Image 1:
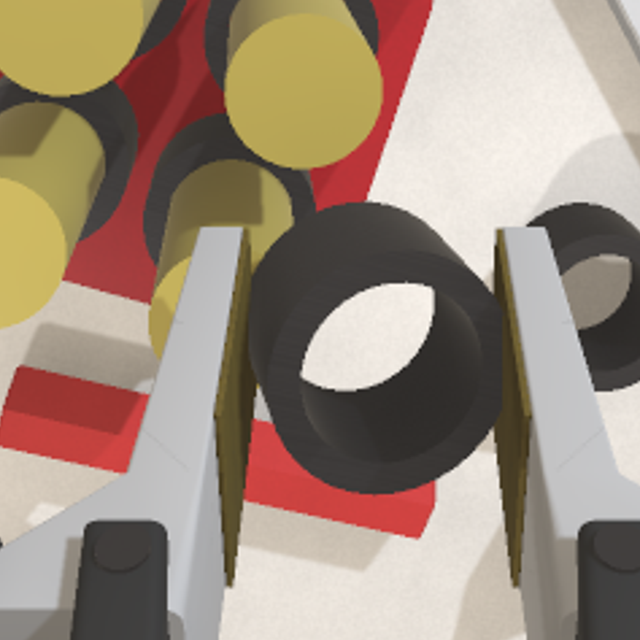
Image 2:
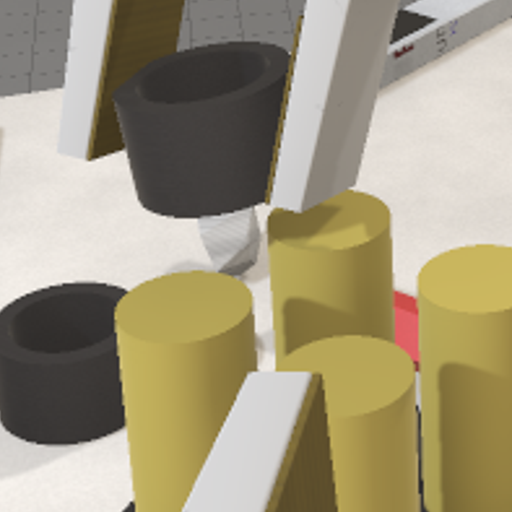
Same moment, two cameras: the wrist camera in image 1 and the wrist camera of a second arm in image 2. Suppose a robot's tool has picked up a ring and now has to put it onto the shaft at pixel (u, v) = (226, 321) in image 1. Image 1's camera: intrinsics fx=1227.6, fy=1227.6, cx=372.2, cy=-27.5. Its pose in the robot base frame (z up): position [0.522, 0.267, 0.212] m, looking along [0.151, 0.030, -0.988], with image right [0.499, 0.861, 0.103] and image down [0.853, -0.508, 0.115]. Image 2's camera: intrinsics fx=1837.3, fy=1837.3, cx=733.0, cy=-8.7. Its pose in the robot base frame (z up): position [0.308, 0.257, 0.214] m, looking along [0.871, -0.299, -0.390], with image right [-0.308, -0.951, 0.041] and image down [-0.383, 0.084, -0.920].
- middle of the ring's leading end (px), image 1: (354, 310)
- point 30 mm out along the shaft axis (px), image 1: (222, 436)
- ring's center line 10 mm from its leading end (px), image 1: (374, 343)
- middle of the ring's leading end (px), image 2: (226, 177)
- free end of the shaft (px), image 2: (329, 219)
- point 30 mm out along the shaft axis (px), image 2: (320, 51)
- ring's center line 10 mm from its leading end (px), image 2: (213, 121)
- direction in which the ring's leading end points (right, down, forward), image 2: [0.11, 0.93, 0.35]
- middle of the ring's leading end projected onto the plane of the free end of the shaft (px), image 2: (229, 216)
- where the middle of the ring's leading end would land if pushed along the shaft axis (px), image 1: (349, 289)
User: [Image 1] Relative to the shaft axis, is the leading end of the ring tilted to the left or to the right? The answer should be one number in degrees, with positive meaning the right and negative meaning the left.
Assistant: -9
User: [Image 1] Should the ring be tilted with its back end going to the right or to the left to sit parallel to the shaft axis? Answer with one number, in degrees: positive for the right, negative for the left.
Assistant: -9
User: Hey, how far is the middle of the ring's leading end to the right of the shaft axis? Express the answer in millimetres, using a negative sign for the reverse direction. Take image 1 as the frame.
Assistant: 15.9
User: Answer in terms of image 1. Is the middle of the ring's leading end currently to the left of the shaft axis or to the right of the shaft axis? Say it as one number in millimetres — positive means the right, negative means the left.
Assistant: 15.9
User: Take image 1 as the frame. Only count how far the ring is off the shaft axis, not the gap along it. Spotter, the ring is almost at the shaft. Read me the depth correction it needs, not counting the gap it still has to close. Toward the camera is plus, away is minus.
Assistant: -2.5 mm
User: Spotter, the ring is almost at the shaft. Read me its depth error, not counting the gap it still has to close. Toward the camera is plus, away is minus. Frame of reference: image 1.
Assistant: +2.5 mm
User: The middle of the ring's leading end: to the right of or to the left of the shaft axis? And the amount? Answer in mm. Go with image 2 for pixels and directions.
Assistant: 15.7 mm left
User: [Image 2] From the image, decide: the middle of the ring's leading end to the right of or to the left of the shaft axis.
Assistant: left
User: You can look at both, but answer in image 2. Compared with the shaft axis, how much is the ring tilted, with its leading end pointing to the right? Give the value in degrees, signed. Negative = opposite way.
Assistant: 8
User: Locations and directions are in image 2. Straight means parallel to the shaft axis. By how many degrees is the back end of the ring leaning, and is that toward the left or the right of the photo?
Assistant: 8°, toward the left.
